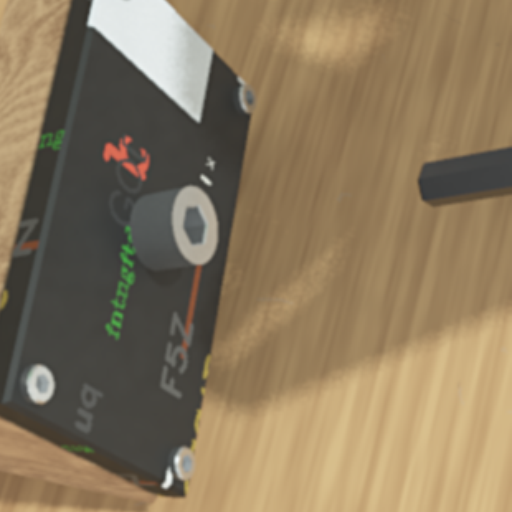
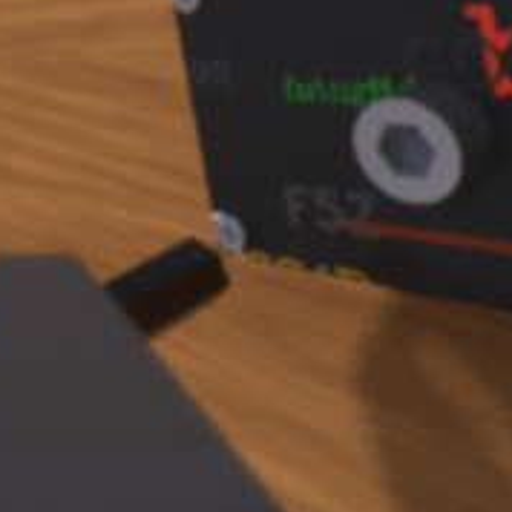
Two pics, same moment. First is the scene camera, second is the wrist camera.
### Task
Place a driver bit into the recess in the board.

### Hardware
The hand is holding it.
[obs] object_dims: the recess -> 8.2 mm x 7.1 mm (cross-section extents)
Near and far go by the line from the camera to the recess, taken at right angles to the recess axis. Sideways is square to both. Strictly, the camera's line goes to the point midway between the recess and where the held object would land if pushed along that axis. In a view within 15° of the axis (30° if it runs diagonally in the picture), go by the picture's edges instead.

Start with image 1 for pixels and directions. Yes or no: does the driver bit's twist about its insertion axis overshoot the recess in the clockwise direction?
Yes
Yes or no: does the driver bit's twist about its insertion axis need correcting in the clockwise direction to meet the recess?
No
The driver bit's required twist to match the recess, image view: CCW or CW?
CCW
